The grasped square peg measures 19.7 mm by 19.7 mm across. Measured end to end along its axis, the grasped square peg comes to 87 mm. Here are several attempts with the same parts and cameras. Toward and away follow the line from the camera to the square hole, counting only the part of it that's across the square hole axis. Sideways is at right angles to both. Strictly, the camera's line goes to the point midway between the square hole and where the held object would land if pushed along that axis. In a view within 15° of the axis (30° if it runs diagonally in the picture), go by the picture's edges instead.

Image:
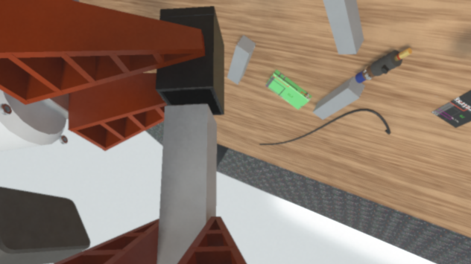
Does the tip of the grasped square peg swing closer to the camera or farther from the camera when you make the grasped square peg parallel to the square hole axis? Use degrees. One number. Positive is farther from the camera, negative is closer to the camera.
0

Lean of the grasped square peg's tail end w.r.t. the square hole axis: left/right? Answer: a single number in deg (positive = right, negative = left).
0

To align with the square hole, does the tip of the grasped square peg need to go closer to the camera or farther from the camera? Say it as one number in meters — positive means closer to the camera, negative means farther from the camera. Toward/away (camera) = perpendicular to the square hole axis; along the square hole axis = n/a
0.000

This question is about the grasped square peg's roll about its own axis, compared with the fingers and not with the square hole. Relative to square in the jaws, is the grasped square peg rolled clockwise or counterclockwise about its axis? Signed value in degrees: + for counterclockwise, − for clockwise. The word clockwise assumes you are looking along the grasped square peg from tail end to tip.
0

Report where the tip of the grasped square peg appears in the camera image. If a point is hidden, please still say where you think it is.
x=192, y=114

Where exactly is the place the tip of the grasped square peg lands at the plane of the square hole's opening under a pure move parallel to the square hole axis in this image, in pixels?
x=192, y=103

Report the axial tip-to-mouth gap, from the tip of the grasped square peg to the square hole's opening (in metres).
0.006

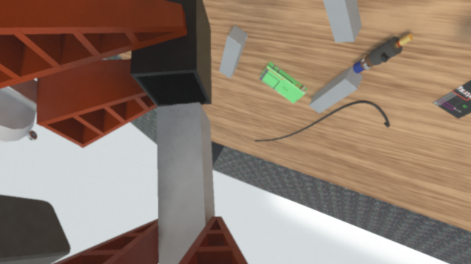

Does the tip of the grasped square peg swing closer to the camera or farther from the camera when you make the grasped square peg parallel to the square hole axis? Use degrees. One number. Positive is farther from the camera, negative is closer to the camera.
0

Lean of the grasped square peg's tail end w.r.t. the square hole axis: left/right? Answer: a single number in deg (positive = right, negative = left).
2

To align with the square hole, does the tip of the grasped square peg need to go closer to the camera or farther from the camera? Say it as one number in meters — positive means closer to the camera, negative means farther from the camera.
0.014

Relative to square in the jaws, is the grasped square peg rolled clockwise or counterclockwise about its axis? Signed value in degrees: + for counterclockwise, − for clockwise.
0

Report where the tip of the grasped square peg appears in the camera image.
x=185, y=113

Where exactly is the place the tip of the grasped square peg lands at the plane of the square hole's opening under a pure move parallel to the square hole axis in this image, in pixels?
x=185, y=107

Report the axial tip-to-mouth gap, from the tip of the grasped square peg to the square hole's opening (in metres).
0.003

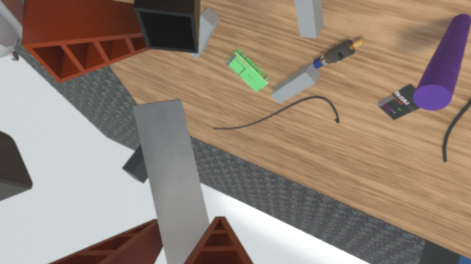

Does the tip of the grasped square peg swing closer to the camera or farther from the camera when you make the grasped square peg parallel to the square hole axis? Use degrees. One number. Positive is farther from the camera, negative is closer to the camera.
4

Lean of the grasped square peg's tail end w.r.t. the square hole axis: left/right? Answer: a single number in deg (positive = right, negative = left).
15

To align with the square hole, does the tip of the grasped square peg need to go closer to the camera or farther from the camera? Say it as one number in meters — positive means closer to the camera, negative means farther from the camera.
-0.002

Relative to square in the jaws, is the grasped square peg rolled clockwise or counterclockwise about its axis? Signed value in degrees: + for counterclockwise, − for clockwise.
-14

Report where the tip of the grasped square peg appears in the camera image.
x=160, y=109

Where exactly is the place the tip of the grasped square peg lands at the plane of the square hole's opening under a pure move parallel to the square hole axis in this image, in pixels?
x=166, y=29

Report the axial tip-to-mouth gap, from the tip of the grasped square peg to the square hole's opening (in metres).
0.043

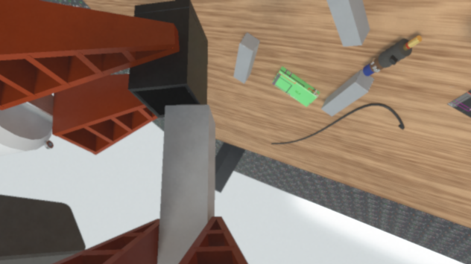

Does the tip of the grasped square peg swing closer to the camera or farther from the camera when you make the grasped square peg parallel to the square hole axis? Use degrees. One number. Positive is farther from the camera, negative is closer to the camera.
0

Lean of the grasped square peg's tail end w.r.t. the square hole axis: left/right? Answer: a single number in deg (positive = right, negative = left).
0

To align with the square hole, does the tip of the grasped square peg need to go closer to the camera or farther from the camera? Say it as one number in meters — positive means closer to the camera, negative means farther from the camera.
0.004

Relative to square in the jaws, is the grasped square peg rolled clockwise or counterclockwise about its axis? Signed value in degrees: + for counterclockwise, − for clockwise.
-4

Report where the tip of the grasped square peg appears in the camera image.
x=192, y=114

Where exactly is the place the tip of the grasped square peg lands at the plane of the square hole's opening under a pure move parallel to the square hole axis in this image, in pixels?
x=192, y=109

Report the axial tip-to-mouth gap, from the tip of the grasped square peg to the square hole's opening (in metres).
0.002

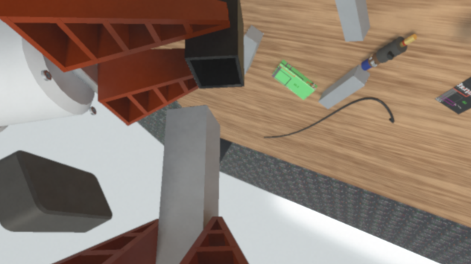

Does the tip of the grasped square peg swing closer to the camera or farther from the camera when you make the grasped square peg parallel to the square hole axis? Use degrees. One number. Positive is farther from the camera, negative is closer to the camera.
-3

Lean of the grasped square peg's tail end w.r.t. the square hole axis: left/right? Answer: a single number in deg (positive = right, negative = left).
-1

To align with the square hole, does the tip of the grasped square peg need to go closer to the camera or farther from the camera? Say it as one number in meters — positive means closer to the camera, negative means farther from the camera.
-0.001

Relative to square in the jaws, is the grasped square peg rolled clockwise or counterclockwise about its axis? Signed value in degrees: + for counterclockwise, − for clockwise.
6

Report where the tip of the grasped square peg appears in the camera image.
x=195, y=116

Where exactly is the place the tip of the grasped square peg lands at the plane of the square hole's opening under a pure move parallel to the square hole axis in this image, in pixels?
x=196, y=70

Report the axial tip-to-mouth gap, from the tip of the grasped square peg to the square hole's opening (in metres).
0.026

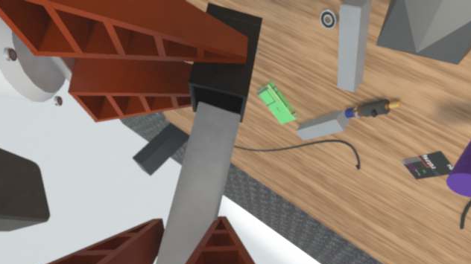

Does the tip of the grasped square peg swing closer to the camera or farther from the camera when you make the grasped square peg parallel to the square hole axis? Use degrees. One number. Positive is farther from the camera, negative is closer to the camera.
2

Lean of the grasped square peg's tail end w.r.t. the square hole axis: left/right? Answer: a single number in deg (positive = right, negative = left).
-2

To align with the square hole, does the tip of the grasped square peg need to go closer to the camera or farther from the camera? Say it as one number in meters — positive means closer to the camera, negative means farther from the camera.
0.003

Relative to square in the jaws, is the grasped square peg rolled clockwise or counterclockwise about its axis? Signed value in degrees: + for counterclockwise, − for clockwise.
-21

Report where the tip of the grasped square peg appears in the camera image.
x=217, y=115

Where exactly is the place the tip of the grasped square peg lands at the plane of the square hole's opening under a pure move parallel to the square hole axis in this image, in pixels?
x=219, y=108

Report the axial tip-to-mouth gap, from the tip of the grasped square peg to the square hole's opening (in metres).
0.004

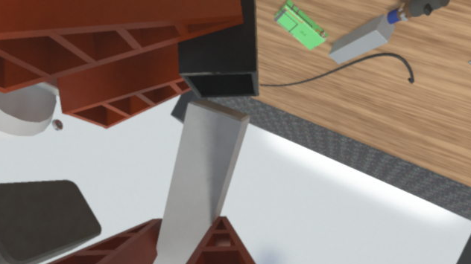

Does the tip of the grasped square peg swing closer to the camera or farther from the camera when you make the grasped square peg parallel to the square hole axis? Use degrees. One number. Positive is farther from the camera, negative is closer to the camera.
24

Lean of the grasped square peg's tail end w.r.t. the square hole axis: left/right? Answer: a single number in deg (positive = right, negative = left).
-17

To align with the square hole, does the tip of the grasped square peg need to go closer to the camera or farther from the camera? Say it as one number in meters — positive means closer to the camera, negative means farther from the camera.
-0.002

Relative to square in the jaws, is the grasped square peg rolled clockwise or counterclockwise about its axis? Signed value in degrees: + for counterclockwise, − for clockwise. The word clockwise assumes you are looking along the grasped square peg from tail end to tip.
5

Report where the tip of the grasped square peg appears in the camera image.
x=222, y=108

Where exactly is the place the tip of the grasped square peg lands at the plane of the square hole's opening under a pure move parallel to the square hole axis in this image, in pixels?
x=221, y=85

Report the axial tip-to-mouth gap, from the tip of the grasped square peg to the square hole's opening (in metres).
0.009

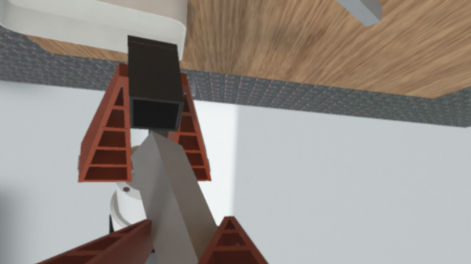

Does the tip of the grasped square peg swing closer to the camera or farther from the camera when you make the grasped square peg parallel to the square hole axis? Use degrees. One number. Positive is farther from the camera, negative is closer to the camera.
-20

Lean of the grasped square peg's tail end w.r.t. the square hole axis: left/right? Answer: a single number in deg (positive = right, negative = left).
9

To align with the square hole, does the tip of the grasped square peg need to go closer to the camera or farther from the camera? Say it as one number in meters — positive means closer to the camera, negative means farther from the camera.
0.011

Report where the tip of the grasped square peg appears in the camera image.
x=156, y=150

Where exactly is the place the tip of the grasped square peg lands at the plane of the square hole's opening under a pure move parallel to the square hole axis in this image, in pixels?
x=155, y=128

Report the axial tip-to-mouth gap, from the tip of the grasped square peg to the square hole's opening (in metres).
0.015
